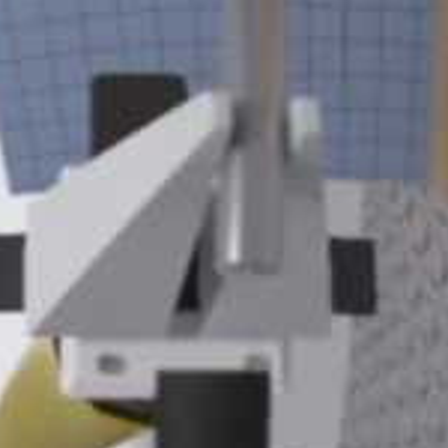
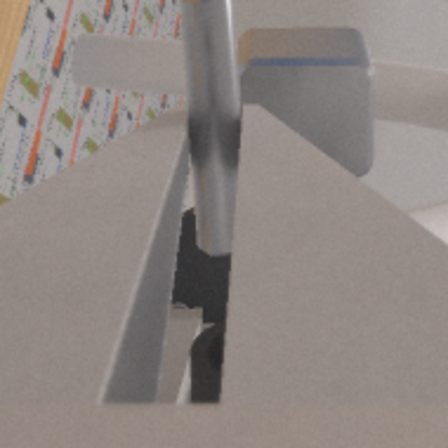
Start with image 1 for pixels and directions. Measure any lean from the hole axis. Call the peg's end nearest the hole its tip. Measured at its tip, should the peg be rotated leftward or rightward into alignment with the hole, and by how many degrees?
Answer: Rightward, 3°
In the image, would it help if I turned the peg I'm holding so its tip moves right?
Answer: Yes
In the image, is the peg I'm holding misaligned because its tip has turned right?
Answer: No
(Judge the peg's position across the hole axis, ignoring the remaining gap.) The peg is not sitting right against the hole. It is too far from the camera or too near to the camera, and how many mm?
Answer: Too near to the camera, by 8.3 mm.
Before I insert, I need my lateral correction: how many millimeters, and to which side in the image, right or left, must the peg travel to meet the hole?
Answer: 4.1 mm, left
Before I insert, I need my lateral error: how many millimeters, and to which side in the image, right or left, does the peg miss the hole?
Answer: 4.1 mm, right
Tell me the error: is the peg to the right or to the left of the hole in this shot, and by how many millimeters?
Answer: To the right, 4.1 millimeters
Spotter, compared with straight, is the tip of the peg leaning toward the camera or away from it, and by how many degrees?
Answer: Away from the camera, 2°
